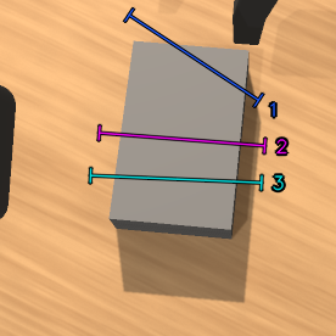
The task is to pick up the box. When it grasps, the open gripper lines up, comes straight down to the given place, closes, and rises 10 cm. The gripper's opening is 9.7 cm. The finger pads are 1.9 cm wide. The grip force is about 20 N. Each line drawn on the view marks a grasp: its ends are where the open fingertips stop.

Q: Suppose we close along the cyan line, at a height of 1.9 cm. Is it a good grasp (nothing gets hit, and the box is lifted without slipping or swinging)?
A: Yes
